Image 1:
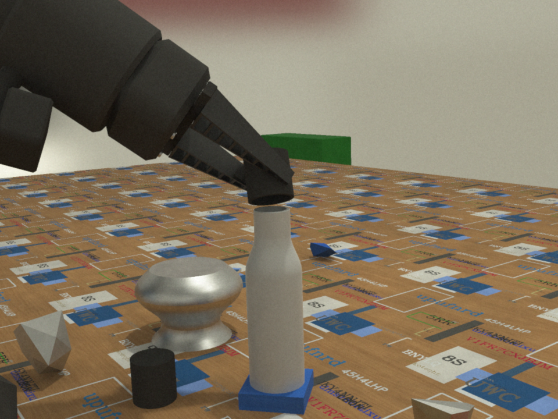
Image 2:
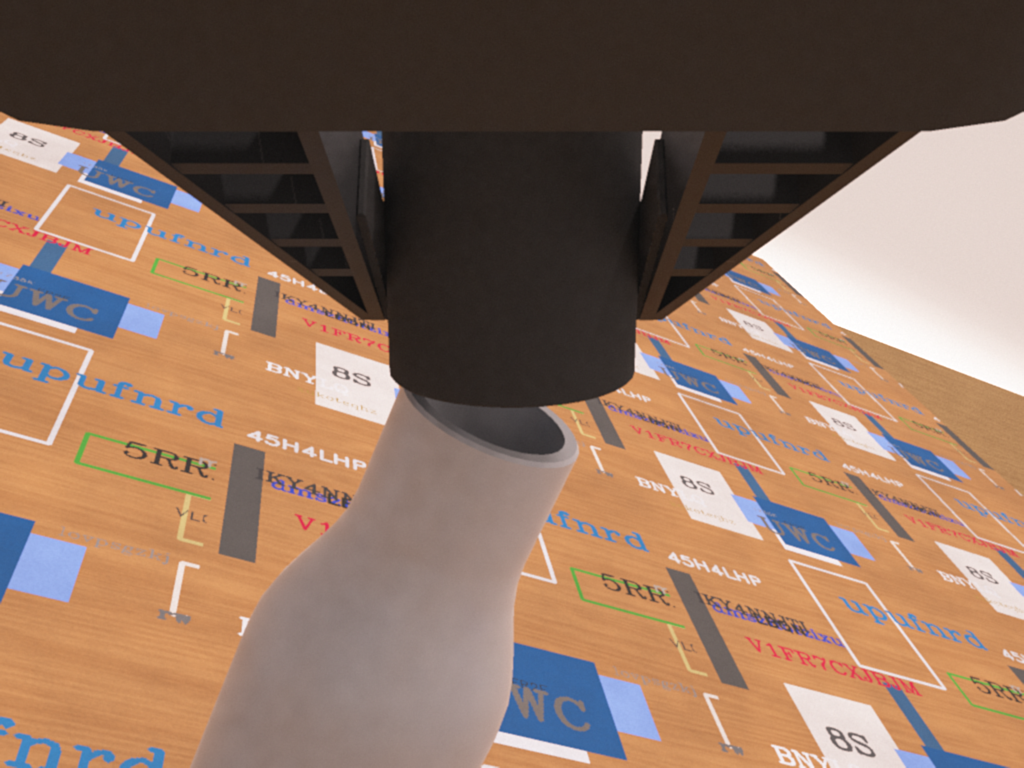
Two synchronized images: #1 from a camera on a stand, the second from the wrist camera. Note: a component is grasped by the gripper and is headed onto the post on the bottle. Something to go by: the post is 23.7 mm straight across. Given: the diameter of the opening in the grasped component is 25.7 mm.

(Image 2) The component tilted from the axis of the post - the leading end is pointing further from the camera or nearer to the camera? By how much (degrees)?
Nearer, 1°
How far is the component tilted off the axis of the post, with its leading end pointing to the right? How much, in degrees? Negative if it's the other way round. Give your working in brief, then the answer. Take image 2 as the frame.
Leading end at [512, 370]
20 mm back along its center line: [512, 207]
If it were straight, that would be at [578, 222]
The difference has a component of 67.7 px to the left
At about 8.54 px/mm, that's 67.7 / 8.54 = 7.9 mm
Its top leans asin(7.9 / 20) = 23° that way, so its leading end points to the right
=> 23
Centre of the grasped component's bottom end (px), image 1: [271, 199]
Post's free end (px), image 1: [271, 209]
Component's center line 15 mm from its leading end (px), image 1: [268, 177]
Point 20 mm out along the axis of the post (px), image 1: [270, 178]
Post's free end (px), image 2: [493, 411]
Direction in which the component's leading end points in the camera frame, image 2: [0.00, 0.96, 0.29]
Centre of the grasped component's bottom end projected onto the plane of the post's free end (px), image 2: [493, 411]
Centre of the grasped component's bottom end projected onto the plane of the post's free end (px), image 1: [271, 209]
